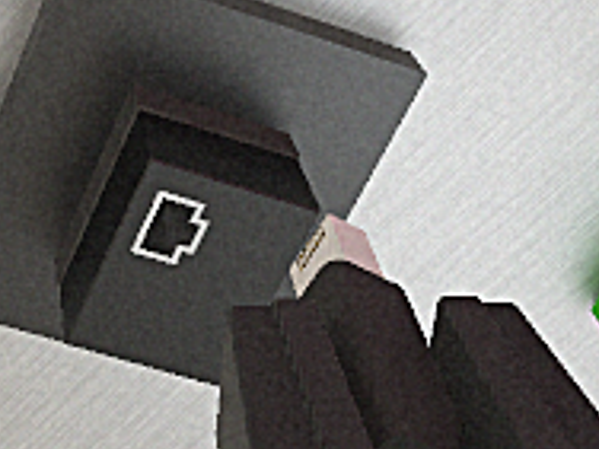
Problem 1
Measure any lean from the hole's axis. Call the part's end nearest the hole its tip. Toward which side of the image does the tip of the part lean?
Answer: Right

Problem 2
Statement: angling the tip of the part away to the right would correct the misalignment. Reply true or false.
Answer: false

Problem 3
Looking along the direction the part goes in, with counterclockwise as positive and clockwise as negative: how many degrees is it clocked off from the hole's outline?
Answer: -6°

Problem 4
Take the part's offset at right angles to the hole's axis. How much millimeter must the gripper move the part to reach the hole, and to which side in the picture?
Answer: 25 mm to the left

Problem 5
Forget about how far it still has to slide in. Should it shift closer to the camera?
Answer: No

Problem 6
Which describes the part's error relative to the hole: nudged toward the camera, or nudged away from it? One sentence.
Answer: It's nudged toward the camera.

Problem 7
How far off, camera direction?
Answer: 7 mm too close to the camera.

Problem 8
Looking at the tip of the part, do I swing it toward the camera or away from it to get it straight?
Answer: Toward

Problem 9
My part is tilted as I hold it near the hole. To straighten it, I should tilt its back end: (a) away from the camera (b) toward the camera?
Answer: a

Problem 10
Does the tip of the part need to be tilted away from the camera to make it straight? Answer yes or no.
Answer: no
